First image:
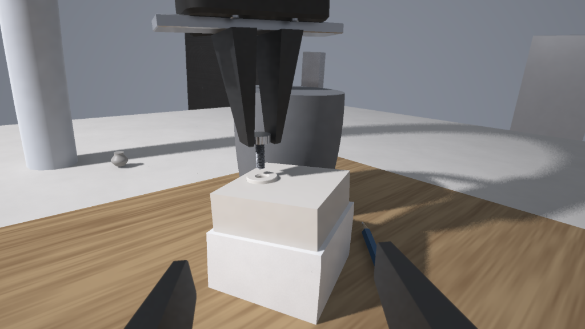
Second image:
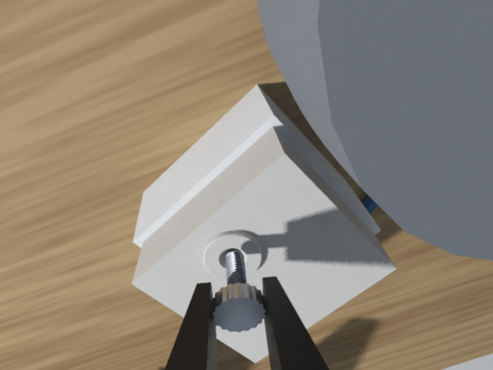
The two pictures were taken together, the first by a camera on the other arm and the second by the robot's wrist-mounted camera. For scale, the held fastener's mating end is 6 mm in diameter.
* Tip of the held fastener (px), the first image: (260,167)
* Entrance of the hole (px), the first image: (262,175)
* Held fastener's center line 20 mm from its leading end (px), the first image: (259,138)
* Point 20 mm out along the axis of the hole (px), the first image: (260,145)
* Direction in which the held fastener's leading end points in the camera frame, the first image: [-0.01, 0.94, 0.33]
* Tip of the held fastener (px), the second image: (234,257)
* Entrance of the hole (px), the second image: (232,259)
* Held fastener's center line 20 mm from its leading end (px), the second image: (238,307)
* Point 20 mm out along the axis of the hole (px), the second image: (236,304)
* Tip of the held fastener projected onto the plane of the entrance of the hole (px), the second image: (234,248)
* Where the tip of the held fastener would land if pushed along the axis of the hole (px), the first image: (260,173)
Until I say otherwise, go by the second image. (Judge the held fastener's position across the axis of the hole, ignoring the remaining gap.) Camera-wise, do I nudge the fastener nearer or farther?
farther
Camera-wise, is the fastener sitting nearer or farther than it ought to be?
nearer
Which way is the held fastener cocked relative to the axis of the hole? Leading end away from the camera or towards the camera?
Towards
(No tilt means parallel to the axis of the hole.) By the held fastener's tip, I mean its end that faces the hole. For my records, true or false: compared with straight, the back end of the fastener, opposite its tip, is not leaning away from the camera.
False
